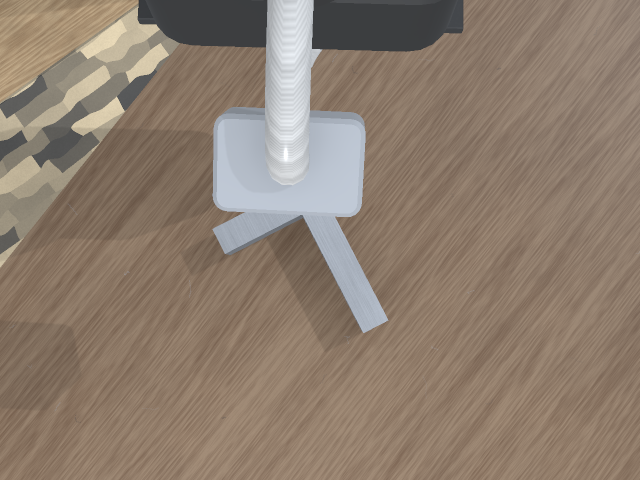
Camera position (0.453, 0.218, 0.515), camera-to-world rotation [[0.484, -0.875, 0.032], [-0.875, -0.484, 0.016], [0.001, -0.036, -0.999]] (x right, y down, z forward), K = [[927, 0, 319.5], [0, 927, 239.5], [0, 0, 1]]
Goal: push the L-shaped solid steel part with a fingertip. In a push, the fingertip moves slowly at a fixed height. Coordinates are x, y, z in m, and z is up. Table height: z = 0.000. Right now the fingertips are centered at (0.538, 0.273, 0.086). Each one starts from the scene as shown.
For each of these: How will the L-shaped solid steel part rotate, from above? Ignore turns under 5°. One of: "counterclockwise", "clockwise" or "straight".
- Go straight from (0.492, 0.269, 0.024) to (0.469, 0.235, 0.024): straight
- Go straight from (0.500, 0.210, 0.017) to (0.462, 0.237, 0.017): counterclockwise
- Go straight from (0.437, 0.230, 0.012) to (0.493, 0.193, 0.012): counterclockwise
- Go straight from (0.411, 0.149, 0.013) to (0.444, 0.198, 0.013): straight
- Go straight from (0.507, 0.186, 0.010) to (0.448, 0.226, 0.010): clockwise
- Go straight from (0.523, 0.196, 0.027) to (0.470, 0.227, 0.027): straight
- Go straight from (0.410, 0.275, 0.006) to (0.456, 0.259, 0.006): clockwise
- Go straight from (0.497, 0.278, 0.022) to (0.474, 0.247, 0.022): straight
